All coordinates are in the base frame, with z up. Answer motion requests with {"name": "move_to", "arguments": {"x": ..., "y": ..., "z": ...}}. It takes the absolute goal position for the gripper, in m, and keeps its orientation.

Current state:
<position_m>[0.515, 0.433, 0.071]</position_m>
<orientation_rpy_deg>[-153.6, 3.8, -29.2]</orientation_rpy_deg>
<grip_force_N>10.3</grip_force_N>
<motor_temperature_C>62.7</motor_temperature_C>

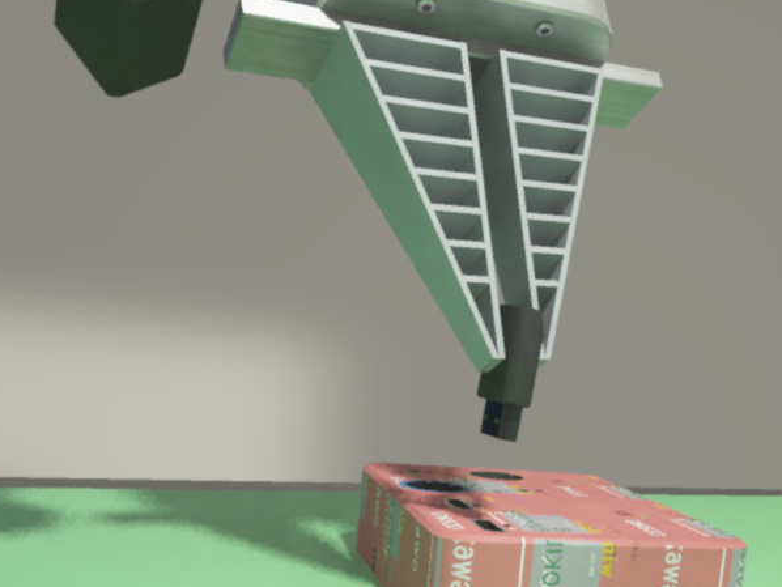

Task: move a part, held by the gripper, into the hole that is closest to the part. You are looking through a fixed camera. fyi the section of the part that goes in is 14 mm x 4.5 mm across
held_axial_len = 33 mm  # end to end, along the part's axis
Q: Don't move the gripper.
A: {"name": "move_to", "arguments": {"x": 0.515, "y": 0.433, "z": 0.071}}
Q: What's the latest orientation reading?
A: [-153.6, 3.8, -29.2]
